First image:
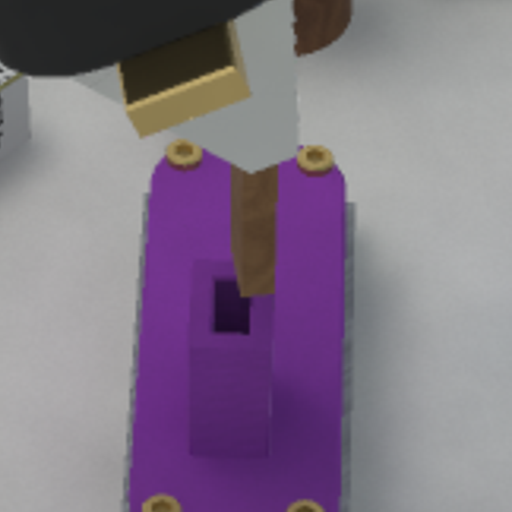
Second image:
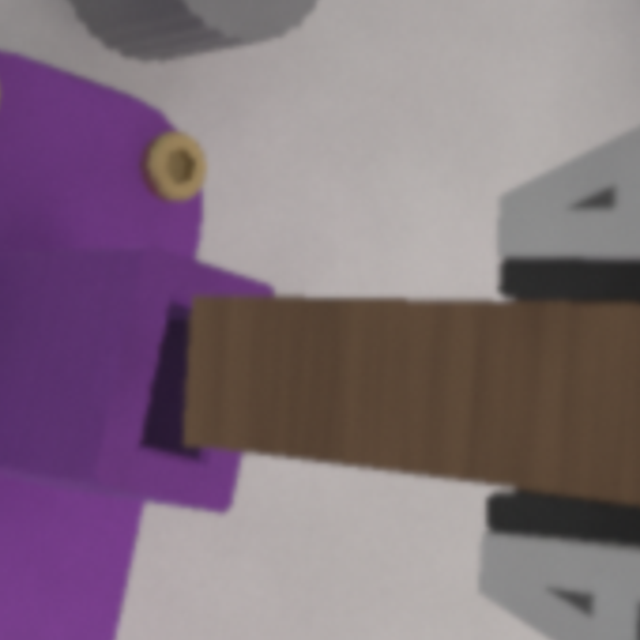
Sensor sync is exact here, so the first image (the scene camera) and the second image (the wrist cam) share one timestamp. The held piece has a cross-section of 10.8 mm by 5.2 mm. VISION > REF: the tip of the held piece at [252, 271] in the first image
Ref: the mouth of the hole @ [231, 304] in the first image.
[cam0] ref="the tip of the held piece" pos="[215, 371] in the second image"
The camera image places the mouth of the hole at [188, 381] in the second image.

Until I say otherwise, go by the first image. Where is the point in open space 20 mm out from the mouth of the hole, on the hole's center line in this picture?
[232, 211]
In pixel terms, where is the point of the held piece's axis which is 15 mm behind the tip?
[253, 199]
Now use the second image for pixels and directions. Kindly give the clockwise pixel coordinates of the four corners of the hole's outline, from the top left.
[173, 301], [232, 319], [202, 461], [142, 445]
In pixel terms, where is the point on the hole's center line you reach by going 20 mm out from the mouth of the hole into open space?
[352, 390]
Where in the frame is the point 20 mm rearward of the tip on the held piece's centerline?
[392, 384]
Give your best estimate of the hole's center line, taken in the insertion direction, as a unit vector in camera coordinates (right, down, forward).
[-0.52, -0.08, 0.85]
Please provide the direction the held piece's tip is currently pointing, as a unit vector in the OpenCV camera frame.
[-0.52, -0.09, 0.85]
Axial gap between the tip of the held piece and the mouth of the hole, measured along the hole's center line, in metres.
0.0077 m
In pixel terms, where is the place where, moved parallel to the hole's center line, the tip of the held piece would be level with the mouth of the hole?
[156, 368]
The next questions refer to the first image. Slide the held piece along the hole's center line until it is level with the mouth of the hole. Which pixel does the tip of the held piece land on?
[251, 306]
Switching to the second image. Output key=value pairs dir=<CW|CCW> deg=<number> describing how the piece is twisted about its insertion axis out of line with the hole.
dir=CCW deg=11
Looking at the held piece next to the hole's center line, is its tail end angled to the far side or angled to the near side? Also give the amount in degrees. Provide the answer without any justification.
0°
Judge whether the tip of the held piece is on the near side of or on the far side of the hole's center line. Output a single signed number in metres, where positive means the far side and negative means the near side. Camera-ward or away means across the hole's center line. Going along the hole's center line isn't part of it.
-0.0030
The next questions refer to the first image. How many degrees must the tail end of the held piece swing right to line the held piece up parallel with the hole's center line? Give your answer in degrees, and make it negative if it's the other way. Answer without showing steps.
0
